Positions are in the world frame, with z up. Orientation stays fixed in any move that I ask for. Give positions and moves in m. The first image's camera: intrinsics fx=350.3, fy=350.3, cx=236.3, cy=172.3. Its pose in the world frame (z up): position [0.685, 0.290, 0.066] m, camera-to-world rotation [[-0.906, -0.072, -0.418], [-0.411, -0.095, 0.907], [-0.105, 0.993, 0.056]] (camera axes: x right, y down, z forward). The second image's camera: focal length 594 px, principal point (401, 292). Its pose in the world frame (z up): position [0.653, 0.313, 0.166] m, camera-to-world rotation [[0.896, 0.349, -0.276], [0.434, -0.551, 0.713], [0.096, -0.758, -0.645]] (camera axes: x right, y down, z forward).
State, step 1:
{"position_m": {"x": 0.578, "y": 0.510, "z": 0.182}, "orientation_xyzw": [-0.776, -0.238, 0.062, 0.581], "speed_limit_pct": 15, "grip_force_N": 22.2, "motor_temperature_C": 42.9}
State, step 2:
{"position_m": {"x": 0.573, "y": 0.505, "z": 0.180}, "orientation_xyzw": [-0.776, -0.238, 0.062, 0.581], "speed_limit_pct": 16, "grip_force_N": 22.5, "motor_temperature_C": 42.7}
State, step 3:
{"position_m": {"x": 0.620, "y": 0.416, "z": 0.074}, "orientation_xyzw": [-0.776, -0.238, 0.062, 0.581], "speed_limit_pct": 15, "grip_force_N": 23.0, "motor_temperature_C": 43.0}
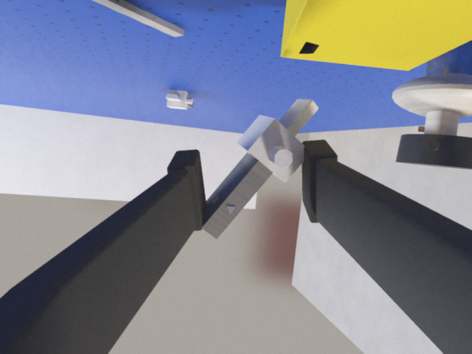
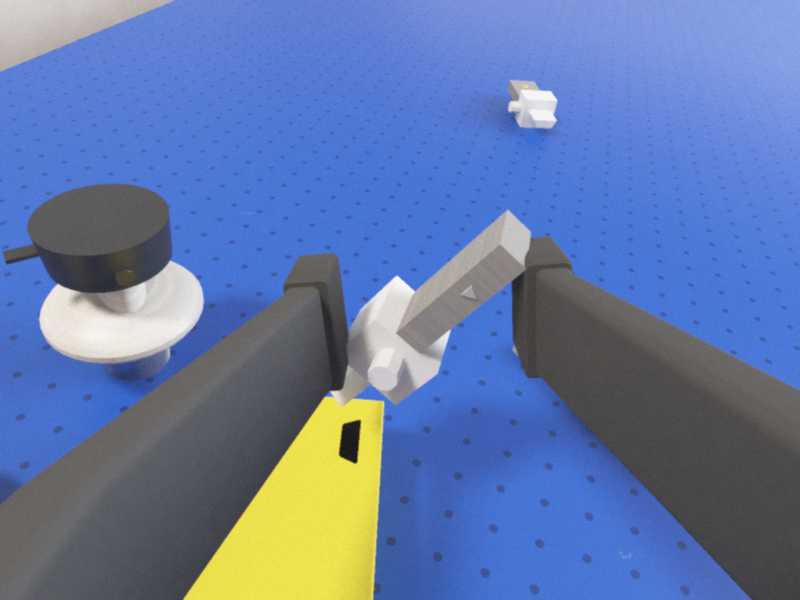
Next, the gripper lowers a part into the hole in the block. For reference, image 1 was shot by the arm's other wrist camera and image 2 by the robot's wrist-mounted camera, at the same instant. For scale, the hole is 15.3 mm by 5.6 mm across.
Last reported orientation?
[-0.776, -0.238, 0.062, 0.581]

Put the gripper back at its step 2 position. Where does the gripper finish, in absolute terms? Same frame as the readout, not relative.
{"x": 0.573, "y": 0.505, "z": 0.180}
